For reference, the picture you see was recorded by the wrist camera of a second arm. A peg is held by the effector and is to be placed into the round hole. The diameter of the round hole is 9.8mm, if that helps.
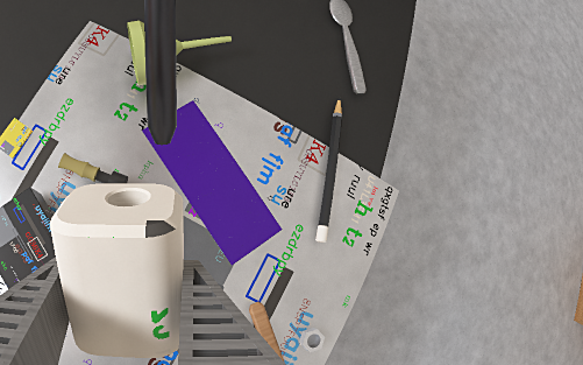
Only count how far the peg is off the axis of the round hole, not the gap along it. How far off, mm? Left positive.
-9.6 mm

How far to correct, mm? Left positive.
9.6 mm

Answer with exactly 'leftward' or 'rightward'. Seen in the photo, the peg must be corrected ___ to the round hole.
leftward

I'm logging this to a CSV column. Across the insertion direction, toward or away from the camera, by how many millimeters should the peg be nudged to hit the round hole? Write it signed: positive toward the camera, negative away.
22.4
